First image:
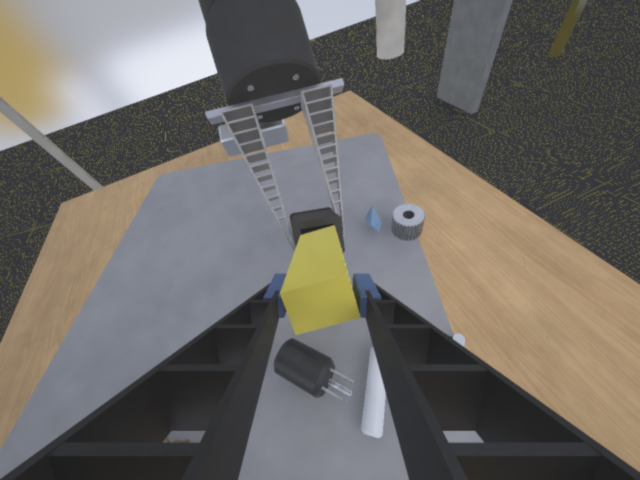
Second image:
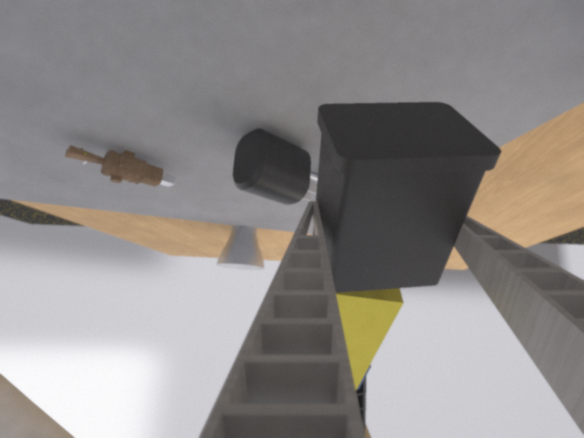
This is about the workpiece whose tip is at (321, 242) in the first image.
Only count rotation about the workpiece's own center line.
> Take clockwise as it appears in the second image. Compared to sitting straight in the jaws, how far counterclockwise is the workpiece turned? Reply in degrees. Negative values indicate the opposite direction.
-17
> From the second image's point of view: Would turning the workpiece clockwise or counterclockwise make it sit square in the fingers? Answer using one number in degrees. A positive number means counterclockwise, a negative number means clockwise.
+17
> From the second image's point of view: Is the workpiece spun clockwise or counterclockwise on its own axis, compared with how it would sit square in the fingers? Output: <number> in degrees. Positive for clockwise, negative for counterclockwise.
+17
